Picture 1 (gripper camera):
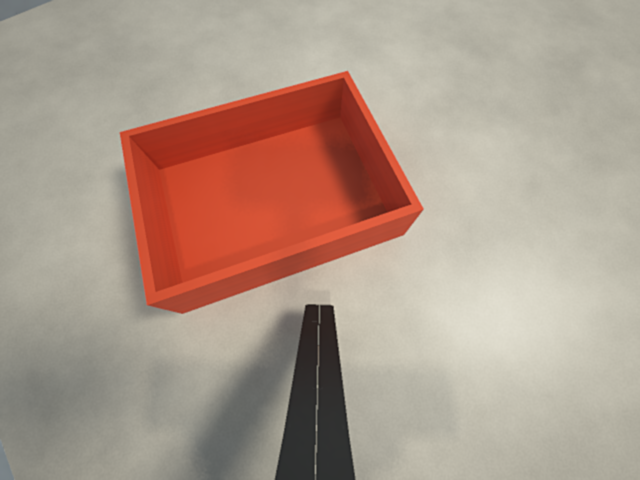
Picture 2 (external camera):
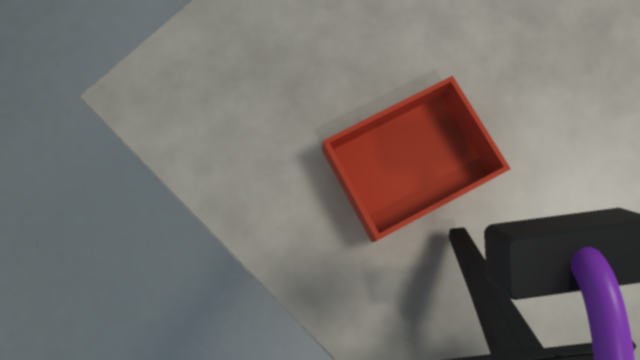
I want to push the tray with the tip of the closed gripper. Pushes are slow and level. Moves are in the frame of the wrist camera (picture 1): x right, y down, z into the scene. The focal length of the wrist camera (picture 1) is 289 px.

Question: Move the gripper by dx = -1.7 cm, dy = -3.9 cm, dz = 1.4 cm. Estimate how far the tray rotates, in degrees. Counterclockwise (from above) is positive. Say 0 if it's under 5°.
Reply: 0

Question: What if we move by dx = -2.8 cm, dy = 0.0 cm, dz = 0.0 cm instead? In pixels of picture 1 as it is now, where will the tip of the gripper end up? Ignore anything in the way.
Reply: [256, 310]
